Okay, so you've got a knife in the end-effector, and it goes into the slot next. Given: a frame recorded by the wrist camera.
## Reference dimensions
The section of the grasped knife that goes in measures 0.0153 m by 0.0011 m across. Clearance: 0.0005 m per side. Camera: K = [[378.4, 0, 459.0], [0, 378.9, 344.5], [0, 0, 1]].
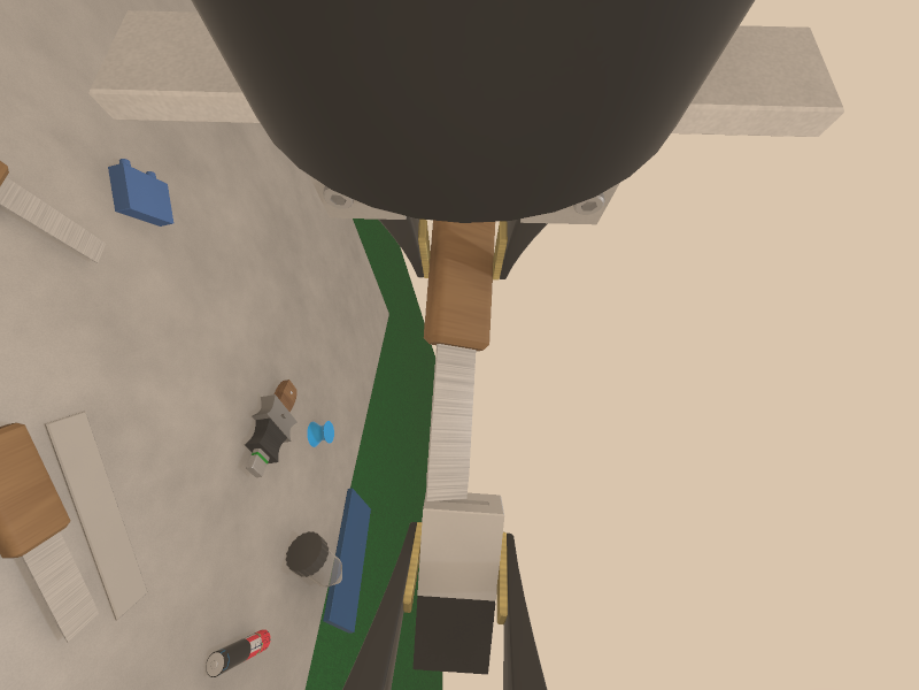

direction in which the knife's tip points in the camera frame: [-0.06, 0.98, -0.18]
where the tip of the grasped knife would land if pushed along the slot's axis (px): [446, 504]
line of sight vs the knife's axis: 78°

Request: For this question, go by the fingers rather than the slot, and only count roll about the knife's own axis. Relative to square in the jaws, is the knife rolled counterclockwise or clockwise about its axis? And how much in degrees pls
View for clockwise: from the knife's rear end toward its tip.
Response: 31° counterclockwise
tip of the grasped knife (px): [446, 500]

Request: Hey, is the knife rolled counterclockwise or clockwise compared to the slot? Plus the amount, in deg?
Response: 30° counterclockwise
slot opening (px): [463, 501]
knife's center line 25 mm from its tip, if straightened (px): [452, 426]
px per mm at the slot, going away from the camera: 1.7

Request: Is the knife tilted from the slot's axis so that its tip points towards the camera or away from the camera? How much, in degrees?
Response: 20° towards
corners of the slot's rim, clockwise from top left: [439, 497], [488, 501], [488, 505], [438, 501]

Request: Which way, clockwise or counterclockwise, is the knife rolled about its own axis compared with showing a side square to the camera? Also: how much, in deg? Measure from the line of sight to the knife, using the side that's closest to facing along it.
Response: 30° counterclockwise

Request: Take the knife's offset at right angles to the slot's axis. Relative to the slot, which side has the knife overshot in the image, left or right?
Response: Left

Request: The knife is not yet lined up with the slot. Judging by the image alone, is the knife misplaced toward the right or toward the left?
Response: Toward the left

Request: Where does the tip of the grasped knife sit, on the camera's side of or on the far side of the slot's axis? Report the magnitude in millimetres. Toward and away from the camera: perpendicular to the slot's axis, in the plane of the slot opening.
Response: 2 mm to the camera's side

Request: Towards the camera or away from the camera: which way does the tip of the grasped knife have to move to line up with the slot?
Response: away
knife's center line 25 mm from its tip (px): [452, 421]

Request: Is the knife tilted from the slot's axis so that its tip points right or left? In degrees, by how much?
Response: 1° right

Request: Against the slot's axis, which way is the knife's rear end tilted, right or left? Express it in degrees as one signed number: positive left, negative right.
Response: +1
